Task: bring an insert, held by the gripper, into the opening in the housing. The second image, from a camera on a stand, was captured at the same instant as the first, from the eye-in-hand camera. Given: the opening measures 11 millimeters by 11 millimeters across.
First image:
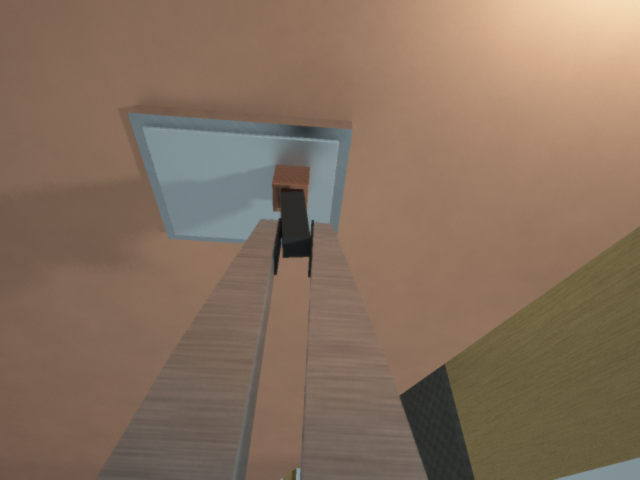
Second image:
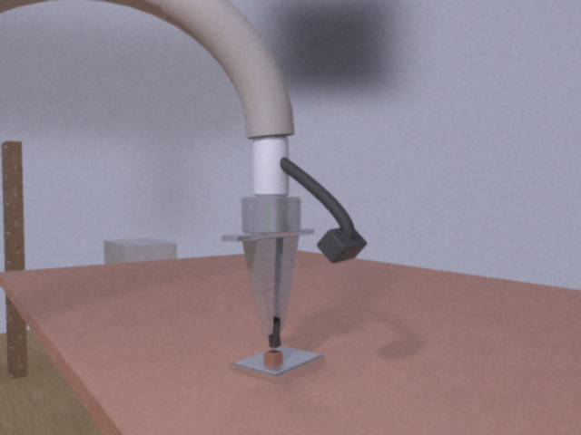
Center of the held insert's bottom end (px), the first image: (291, 201)
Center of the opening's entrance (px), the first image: (290, 199)
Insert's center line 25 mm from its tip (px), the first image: (295, 243)
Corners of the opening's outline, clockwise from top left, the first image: (277, 187), (303, 189), (302, 210), (277, 208)
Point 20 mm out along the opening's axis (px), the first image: (285, 229)
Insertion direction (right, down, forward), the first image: [0.03, -0.69, 0.72]
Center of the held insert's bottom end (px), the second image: (275, 346)
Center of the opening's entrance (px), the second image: (273, 351)
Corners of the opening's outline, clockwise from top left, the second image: (266, 351), (272, 349), (279, 351), (273, 353)
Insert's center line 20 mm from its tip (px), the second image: (273, 329)
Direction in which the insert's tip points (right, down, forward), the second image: [0.09, 0.99, 0.14]
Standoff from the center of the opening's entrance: 7.0 mm
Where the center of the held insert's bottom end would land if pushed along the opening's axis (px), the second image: (275, 352)
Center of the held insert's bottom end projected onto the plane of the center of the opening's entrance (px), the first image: (293, 191)
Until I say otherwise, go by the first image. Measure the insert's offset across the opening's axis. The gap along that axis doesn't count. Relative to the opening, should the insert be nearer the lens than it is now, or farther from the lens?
Farther
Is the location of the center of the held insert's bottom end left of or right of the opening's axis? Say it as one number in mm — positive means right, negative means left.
0.9
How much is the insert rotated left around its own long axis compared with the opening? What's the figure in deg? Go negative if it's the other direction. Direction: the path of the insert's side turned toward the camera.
0
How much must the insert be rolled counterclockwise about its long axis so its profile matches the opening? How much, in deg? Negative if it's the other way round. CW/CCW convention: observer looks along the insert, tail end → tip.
0
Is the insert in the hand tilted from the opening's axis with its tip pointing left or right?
Left
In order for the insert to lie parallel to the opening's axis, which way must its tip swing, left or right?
Right
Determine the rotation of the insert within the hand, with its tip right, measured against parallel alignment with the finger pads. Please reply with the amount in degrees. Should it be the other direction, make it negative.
-8
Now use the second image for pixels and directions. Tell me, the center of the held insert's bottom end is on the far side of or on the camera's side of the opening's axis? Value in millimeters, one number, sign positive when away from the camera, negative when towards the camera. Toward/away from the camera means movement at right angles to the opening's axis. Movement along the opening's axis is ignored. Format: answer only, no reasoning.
-3.7
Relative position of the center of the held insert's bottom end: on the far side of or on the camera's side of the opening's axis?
Camera's side
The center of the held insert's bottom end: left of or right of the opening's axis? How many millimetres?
Right, 2.4 mm
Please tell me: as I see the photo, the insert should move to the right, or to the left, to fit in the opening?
To the left
